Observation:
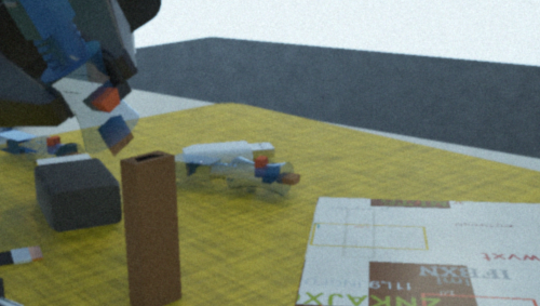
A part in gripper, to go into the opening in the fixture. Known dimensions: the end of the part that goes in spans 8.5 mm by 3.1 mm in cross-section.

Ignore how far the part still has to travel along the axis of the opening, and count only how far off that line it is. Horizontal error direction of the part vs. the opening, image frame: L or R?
L

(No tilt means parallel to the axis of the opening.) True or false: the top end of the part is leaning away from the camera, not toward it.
False

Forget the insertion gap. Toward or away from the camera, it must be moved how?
Away from the camera

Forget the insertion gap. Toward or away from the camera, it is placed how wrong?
Too much toward the camera

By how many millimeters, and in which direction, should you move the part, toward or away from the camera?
5.4 mm away from the camera

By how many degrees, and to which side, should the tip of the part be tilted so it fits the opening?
23° to the left

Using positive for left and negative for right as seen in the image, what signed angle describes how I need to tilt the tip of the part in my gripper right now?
23°

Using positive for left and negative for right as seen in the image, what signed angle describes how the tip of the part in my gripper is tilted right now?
-23°
